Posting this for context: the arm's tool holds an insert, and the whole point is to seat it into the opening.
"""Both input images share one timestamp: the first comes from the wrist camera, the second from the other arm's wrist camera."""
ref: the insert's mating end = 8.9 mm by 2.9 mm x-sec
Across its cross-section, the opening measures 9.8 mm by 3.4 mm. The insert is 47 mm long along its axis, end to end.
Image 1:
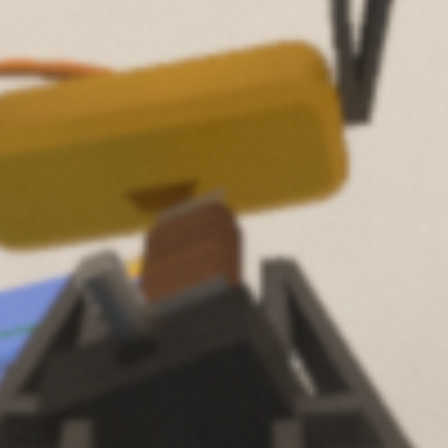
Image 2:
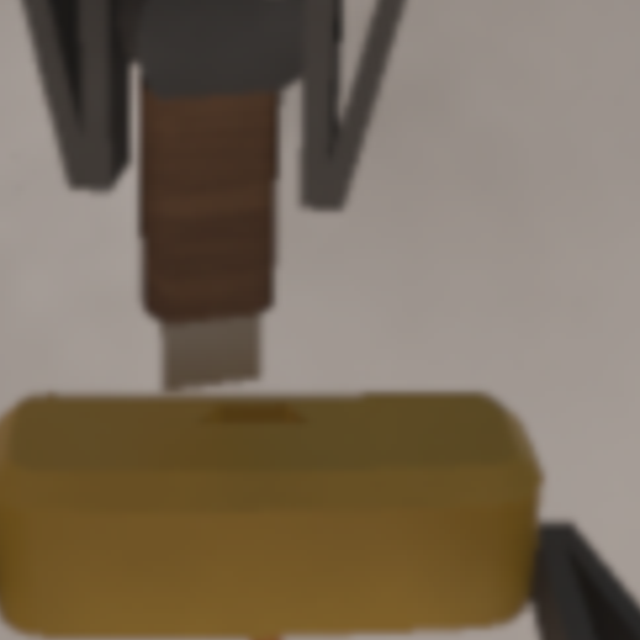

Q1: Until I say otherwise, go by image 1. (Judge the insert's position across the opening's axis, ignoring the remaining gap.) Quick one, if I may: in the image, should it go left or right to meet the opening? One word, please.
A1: left

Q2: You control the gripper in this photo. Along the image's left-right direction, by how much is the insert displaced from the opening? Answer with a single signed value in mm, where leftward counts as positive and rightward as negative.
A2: -4.0 mm

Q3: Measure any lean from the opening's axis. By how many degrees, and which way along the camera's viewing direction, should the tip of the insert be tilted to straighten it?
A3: 2° toward the camera

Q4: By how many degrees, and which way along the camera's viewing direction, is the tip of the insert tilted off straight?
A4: 2° away from the camera

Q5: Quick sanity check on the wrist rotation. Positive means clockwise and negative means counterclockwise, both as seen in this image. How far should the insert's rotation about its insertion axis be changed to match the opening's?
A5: 14°

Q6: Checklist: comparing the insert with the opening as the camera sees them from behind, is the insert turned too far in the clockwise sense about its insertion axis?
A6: No

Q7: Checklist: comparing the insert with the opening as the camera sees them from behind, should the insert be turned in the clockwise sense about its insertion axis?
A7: Yes
